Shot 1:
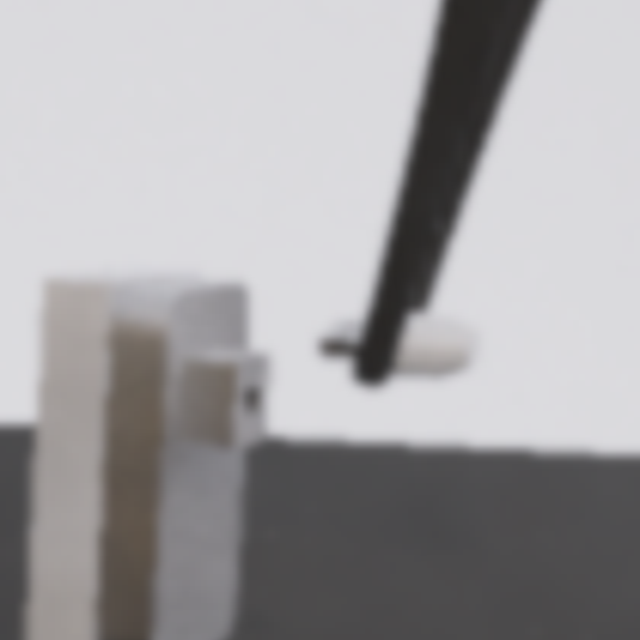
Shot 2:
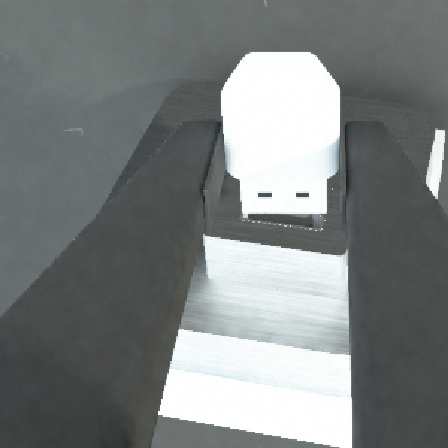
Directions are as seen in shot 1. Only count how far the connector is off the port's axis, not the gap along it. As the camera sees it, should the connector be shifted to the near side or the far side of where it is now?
the far side

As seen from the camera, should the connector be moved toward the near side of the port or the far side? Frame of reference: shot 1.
far

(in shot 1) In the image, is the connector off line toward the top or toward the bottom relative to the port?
Toward the top

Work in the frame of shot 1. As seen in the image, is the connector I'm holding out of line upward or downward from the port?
upward
